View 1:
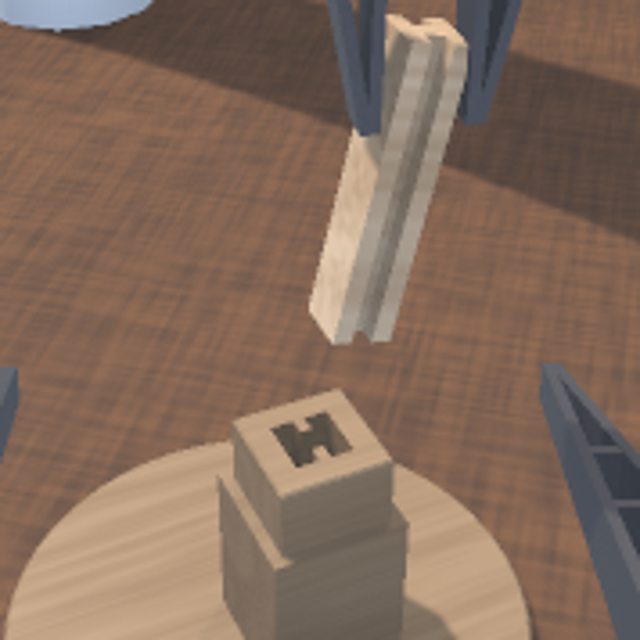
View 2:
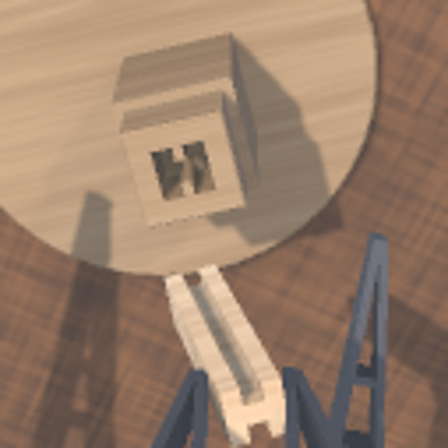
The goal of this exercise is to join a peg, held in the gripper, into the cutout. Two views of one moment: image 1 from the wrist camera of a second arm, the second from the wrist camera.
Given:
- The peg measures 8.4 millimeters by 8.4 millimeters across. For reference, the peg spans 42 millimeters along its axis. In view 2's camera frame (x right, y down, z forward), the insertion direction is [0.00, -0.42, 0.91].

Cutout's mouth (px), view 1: [311, 438]
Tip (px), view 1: [348, 325]
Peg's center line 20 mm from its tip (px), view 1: [384, 193]
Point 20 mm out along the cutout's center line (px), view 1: [312, 334]
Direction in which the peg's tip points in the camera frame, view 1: [-0.20, 0.85, 0.48]
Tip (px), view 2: [194, 294]
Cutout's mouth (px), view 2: [183, 171]
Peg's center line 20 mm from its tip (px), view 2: [221, 345]
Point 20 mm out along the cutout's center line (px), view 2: [179, 215]
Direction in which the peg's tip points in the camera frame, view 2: [-0.22, -0.36, 0.91]
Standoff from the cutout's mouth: 29 mm
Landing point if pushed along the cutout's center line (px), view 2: [199, 223]
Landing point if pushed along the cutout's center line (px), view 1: [343, 482]

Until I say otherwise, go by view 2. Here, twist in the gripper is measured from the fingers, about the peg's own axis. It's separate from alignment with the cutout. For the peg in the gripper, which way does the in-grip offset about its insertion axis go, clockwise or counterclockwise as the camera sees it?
counterclockwise

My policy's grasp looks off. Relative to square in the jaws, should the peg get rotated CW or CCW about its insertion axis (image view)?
CW

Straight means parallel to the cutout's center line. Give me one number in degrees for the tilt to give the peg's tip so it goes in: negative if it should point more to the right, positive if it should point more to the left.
-12.4°

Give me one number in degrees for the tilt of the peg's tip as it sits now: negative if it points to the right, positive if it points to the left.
+12.4°

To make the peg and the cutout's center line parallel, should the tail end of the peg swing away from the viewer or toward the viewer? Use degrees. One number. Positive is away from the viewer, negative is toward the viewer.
4.5

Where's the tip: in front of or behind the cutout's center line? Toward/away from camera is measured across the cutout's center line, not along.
Behind

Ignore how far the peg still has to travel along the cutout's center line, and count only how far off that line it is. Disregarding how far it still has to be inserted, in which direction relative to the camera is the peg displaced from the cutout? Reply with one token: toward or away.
away

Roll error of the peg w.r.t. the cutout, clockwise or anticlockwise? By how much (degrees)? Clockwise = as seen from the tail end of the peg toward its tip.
3.1° clockwise

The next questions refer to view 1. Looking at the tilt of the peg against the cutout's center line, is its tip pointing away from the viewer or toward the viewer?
Toward

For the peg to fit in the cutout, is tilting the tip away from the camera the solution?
Yes
